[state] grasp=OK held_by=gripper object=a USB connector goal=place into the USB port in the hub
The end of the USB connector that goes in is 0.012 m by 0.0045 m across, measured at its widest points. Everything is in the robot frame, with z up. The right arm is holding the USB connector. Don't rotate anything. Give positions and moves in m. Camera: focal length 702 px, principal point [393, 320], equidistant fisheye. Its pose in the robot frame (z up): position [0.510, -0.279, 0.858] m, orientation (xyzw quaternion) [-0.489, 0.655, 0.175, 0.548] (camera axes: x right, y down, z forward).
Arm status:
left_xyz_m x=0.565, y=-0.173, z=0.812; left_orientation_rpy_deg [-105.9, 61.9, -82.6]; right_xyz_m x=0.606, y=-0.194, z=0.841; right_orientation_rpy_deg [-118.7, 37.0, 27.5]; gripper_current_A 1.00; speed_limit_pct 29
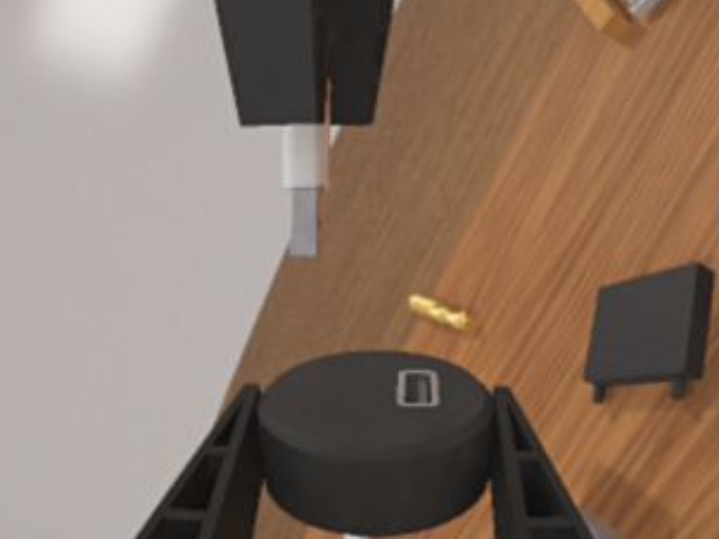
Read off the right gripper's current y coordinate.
-0.194
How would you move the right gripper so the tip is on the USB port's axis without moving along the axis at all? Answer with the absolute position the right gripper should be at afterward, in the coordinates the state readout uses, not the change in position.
x=0.599, y=-0.209, z=0.825
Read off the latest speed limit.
29%
